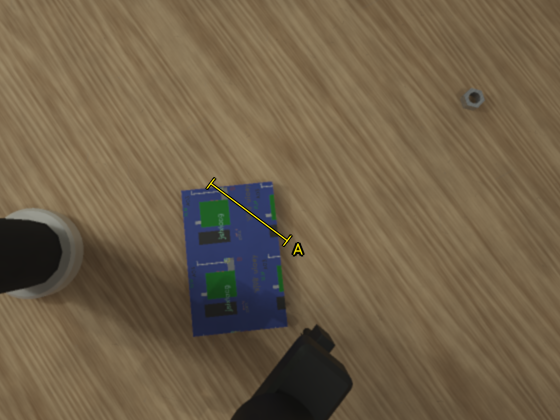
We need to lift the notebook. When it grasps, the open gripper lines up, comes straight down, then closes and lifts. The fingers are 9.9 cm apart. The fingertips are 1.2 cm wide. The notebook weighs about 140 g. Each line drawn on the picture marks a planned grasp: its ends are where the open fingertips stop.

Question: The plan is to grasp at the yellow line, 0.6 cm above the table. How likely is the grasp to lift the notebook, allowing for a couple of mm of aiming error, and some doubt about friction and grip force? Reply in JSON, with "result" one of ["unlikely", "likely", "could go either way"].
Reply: {"result": "unlikely"}
